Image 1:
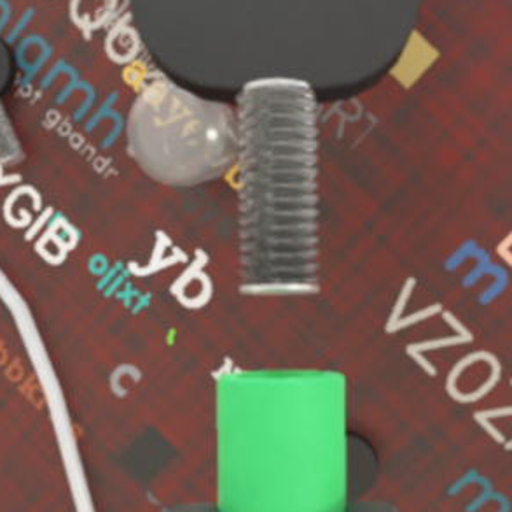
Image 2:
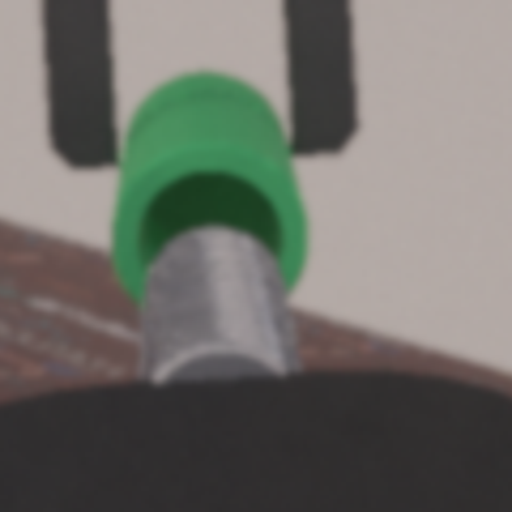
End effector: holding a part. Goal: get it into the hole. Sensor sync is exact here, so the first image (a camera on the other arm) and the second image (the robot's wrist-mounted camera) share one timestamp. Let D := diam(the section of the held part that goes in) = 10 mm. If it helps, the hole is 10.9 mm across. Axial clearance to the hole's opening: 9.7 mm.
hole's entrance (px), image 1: (280, 374)
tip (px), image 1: (279, 292)
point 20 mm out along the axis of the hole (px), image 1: (279, 205)
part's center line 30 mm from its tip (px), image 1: (276, 43)
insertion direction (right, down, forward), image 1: [0.01, 1.00, -0.01]
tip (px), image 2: (214, 294)
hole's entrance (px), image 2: (210, 240)
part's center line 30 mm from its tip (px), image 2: (225, 471)
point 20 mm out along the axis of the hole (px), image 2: (215, 328)
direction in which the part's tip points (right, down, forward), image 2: [-0.02, -0.19, 0.98]
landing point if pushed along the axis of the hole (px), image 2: (212, 254)
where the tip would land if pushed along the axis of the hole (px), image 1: (280, 374)
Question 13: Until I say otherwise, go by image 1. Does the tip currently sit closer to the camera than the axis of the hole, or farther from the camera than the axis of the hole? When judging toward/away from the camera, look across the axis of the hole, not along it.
farther
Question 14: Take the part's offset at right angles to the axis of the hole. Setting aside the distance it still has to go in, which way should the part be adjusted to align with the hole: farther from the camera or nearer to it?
Nearer
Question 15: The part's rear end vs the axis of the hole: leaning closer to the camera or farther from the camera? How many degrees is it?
0°
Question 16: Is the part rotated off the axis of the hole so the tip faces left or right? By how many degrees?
0°
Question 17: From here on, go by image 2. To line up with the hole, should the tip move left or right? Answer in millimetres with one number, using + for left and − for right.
0.1
